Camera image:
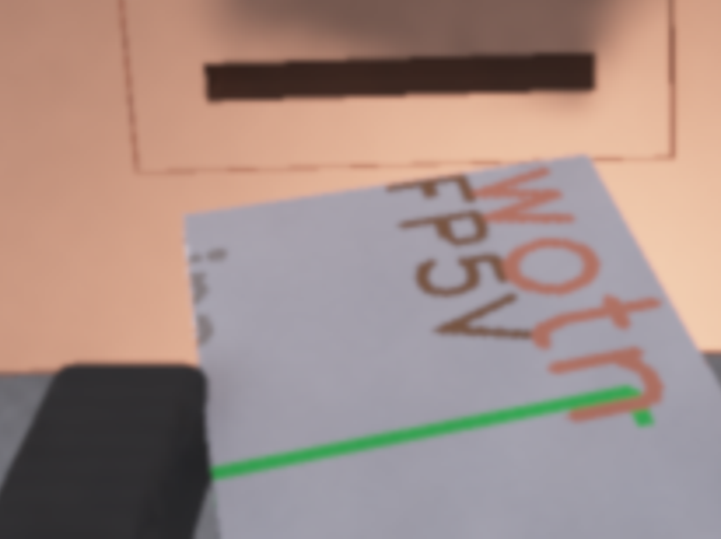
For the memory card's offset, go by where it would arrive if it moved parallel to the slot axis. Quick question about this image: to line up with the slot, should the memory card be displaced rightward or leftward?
It should be displaced leftward.
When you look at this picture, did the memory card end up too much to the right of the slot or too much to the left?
right
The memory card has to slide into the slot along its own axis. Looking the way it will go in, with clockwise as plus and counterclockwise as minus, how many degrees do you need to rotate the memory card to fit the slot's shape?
-1.8°
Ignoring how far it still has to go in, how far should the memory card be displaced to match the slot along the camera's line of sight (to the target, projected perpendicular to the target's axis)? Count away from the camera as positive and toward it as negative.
-4.0 mm
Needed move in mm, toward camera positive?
4.0 mm
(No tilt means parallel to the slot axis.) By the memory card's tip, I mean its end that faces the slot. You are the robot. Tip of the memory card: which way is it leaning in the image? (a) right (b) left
b
